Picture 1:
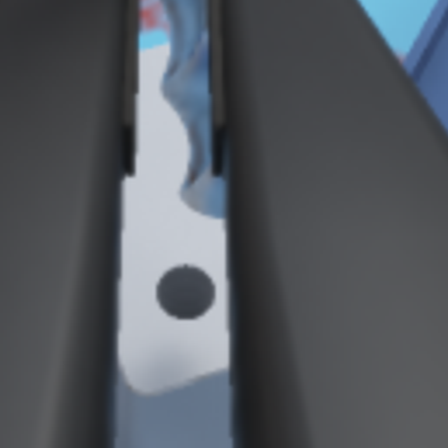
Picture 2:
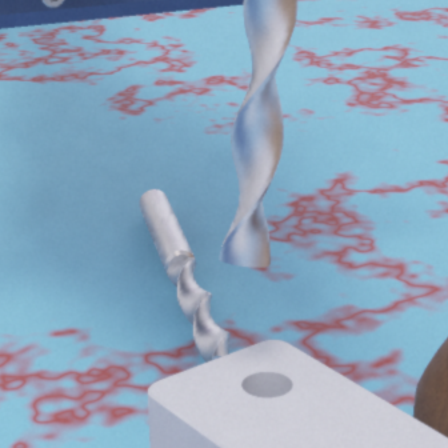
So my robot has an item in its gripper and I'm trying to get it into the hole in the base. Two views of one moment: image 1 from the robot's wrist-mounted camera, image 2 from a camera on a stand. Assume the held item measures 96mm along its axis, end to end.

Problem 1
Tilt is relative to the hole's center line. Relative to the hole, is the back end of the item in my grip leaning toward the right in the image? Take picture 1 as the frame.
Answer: No

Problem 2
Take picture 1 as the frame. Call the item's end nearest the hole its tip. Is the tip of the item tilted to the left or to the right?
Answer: The tip is tilted to the right.

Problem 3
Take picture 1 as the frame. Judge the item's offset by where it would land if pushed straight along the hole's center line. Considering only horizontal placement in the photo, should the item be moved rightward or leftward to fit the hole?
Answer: It should be moved leftward.

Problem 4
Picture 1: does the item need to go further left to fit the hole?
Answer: yes

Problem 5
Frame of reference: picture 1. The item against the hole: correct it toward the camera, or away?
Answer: away
